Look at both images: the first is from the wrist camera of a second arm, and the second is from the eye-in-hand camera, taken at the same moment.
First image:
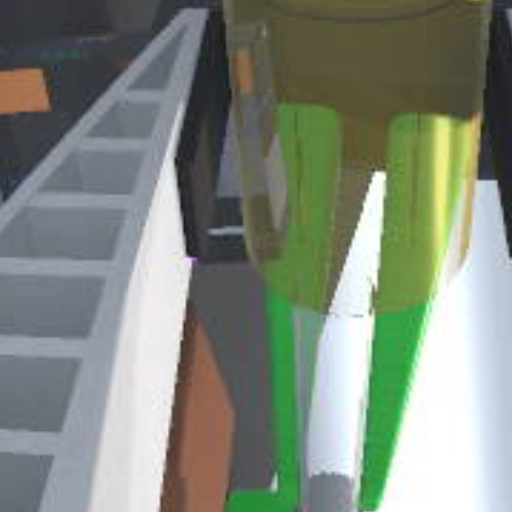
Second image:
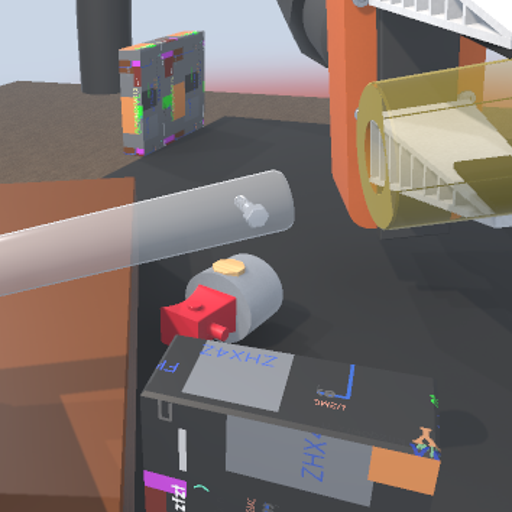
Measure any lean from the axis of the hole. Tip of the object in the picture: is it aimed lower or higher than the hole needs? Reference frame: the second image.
higher
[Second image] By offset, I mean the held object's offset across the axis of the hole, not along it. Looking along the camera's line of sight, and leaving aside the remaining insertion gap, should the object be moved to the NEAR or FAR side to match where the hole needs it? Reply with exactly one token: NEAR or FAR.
FAR
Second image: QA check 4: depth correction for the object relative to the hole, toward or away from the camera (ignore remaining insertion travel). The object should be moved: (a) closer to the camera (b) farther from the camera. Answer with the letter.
b
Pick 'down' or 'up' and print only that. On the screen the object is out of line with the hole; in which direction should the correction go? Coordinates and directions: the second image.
up
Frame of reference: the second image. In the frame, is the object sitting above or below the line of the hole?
Below
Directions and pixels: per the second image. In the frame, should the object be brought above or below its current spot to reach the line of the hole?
Above
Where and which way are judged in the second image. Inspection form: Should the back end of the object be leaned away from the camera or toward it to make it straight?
The back end should be leaned 9° away from the camera.
